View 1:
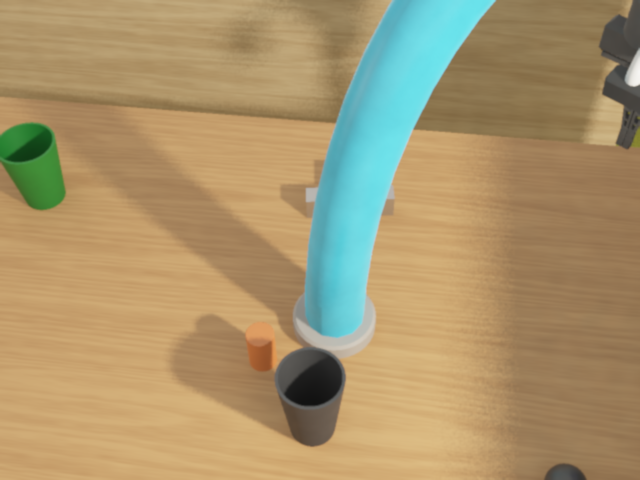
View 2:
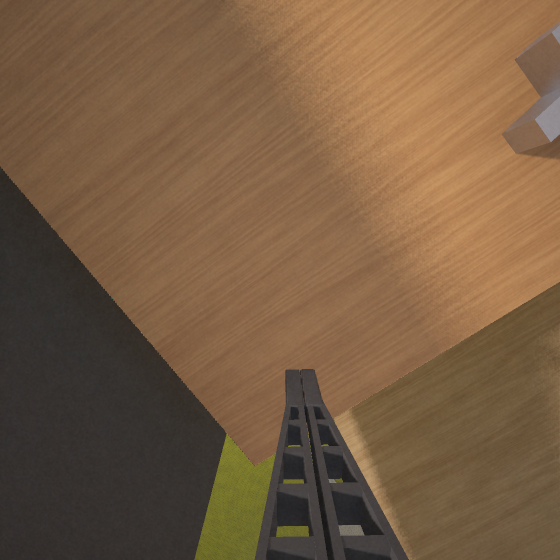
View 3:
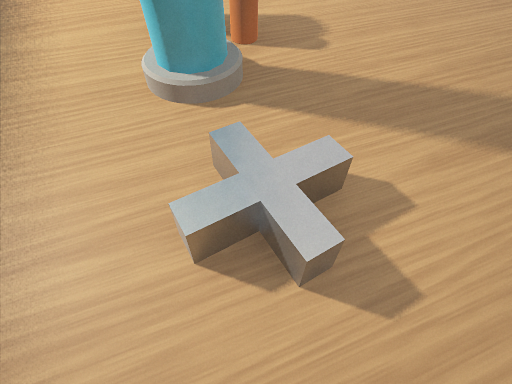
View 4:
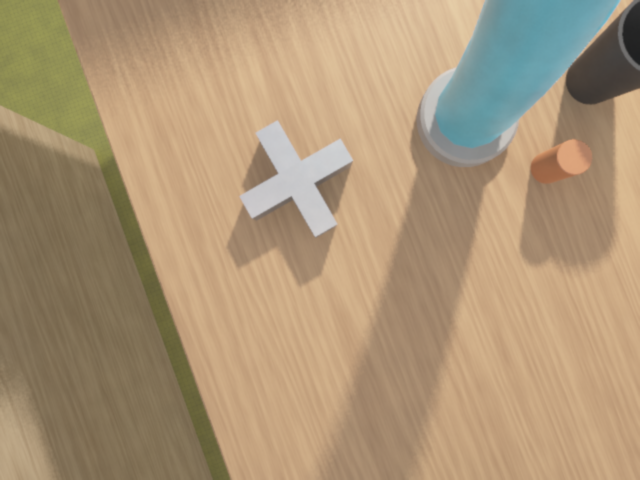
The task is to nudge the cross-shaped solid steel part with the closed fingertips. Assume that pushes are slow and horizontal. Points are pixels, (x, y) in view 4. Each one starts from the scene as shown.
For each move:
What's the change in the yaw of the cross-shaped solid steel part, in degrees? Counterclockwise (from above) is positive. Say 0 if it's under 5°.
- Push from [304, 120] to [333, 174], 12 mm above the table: -28
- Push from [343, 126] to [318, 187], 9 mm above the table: -33
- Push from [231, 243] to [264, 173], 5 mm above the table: -32
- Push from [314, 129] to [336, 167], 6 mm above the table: -22
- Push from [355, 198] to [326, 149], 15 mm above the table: 27
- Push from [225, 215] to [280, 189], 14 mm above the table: 0
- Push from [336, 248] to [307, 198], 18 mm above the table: 0
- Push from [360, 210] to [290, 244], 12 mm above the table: -38
